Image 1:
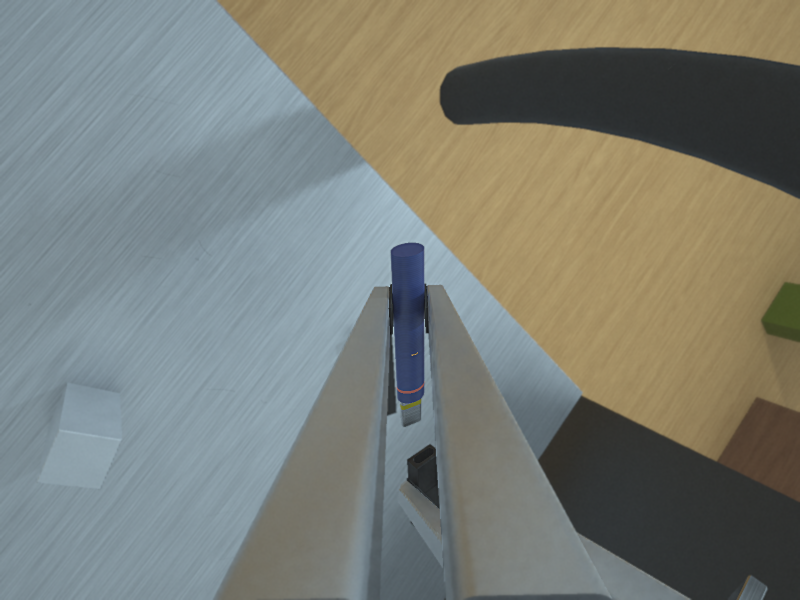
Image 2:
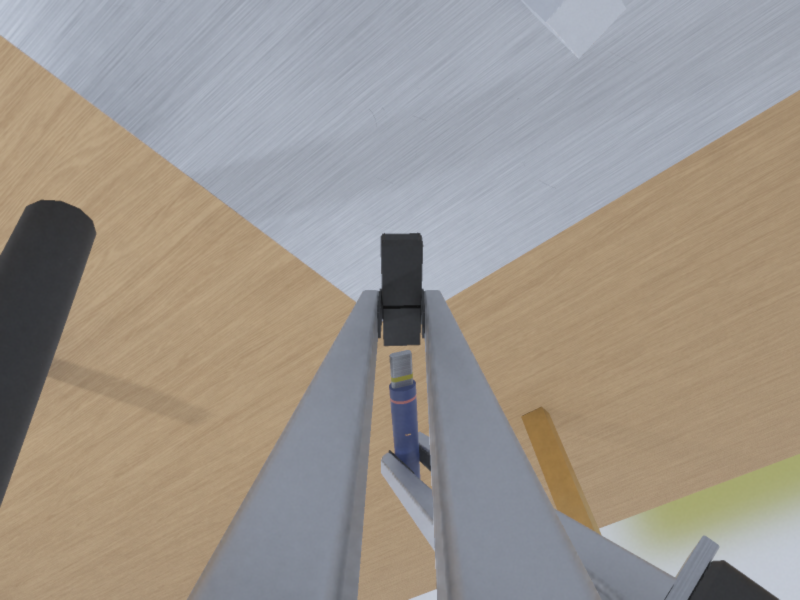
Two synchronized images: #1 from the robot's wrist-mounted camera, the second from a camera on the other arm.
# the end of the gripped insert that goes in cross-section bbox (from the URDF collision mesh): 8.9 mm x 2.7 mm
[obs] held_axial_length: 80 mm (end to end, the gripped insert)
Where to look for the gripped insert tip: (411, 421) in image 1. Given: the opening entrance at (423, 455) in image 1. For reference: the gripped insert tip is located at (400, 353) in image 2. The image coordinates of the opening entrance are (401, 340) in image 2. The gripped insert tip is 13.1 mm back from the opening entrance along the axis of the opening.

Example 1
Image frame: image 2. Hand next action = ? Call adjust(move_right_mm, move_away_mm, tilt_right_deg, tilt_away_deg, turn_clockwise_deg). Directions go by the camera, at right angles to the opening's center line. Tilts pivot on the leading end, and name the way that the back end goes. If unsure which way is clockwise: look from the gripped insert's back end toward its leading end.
adjust(0.5, -7.4, -3, 5, -14)
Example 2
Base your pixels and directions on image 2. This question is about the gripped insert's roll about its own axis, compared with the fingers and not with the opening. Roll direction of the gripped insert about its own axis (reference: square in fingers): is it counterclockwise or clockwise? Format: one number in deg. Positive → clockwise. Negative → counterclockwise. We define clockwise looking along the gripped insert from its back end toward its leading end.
-26.0
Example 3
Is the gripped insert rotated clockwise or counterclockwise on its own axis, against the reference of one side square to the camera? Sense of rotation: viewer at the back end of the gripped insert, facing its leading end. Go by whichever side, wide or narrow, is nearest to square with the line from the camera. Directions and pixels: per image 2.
clockwise
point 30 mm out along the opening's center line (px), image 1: (422, 399)
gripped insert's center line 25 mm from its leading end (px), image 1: (410, 377)
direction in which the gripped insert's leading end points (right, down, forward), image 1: [0.02, 0.81, 0.59]
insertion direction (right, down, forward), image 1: [0.04, 0.86, 0.51]
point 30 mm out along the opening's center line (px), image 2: (401, 398)
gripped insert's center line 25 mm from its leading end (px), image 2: (403, 402)
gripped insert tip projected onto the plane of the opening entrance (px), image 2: (400, 327)
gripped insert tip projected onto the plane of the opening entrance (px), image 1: (412, 445)
